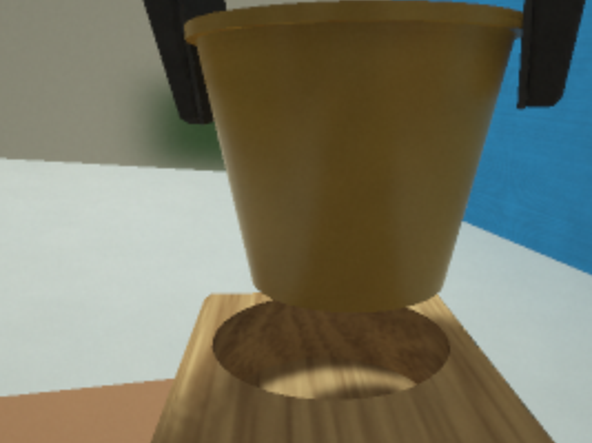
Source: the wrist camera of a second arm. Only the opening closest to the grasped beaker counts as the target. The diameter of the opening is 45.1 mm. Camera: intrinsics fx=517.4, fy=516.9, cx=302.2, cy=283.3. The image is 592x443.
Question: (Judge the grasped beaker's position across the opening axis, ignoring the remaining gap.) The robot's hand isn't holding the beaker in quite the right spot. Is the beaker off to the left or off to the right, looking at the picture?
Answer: It's off to the right.

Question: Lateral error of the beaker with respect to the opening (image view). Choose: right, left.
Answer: Right

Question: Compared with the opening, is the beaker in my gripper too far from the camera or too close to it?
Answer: It's too far from the camera.
